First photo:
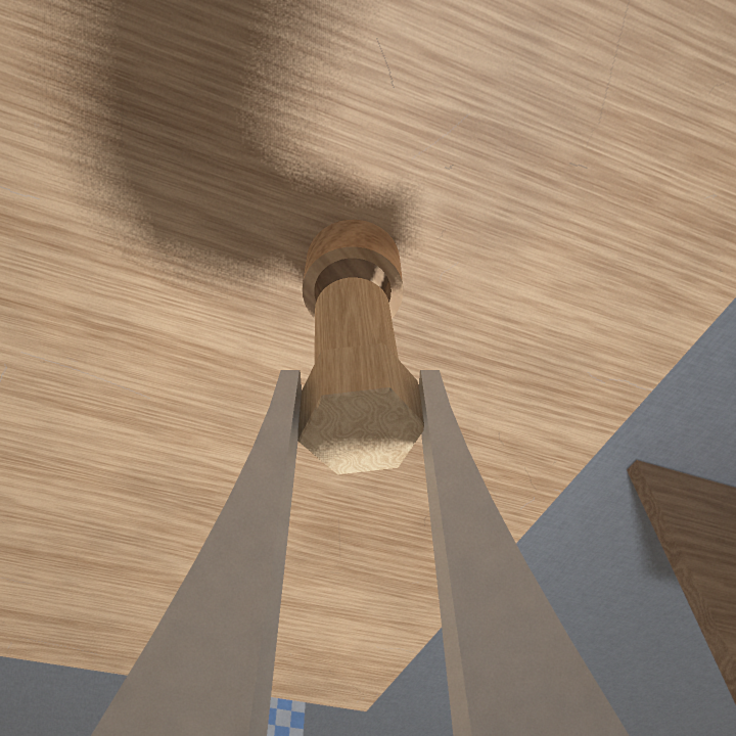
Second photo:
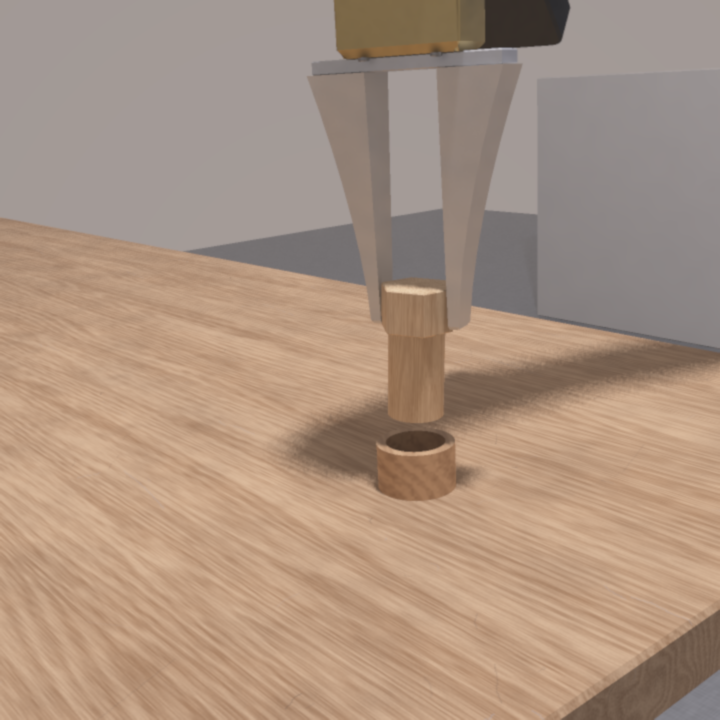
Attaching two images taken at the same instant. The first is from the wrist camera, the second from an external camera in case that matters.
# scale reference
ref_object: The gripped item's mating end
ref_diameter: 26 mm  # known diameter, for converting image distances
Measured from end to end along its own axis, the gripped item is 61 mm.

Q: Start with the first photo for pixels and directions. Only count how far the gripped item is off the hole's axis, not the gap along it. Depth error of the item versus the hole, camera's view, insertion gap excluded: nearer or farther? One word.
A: nearer
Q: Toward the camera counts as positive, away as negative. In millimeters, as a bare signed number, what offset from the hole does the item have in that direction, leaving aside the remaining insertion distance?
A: 1.2
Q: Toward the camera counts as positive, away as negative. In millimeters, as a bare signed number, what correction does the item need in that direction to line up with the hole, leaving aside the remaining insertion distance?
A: -1.2
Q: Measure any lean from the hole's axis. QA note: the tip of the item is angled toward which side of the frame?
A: Left
